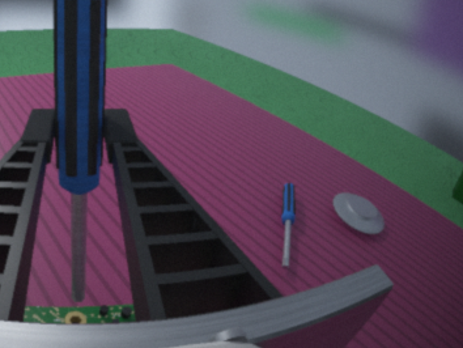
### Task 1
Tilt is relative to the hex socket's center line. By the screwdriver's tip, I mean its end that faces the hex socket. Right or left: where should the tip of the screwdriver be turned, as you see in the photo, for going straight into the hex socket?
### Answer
left
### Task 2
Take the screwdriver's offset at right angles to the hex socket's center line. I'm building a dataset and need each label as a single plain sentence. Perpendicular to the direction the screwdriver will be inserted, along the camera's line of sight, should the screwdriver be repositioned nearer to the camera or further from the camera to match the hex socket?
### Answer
It should be repositioned further from the camera.
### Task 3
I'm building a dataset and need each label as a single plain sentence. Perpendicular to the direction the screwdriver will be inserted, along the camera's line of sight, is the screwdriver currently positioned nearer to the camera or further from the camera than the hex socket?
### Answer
It is positioned nearer to the camera.
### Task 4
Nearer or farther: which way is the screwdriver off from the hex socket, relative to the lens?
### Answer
Nearer
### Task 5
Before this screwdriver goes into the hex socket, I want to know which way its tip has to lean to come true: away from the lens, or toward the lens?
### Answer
Away from the lens
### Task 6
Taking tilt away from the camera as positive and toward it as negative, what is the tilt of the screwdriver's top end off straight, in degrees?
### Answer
+4°
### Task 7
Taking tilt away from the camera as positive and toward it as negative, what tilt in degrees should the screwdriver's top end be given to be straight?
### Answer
-4°
